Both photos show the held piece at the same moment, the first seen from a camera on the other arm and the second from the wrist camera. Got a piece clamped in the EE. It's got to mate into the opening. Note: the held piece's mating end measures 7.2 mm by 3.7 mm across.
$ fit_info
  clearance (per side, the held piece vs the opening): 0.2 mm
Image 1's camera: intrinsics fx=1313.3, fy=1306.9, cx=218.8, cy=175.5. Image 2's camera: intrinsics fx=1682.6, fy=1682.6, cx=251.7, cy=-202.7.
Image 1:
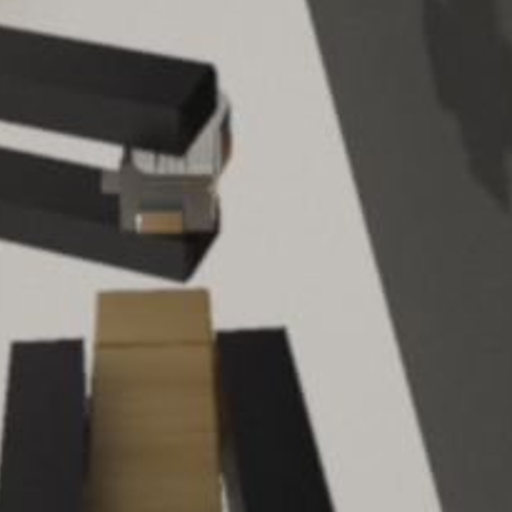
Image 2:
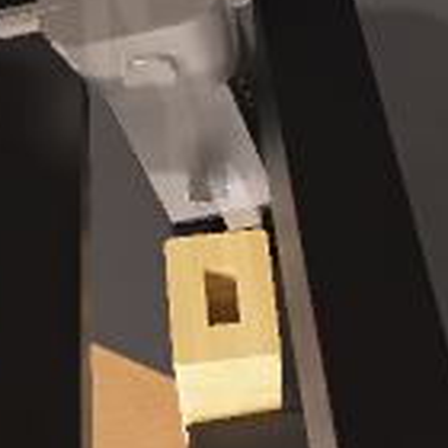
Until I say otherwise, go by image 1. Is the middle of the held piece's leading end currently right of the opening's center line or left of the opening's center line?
Right

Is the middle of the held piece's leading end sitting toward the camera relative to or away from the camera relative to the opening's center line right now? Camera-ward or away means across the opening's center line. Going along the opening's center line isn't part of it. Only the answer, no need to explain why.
Toward

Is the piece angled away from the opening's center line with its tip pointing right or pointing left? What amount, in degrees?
Left, 5 degrees

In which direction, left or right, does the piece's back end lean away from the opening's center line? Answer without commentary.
Right

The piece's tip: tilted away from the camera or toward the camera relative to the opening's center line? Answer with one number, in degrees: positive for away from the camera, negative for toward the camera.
-12

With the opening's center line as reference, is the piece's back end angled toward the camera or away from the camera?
Away
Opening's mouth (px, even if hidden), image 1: (153, 324)
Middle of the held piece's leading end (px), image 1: (161, 222)
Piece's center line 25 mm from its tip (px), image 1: (172, 168)
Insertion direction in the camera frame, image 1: [0.04, 0.53, -0.85]
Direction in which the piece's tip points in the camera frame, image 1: [-0.04, 0.35, -0.94]
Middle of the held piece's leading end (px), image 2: (243, 201)
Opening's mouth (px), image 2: (221, 295)
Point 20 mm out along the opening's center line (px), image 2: (214, 219)
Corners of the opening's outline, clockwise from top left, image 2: (202, 268), (234, 264), (240, 322), (207, 326)
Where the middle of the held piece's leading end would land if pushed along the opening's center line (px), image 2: (249, 282)
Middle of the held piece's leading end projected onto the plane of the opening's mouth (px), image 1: (161, 304)

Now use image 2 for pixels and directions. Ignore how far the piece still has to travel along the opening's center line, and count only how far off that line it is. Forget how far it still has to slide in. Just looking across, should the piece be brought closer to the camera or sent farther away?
closer

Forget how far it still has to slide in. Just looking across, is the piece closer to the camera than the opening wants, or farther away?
farther away
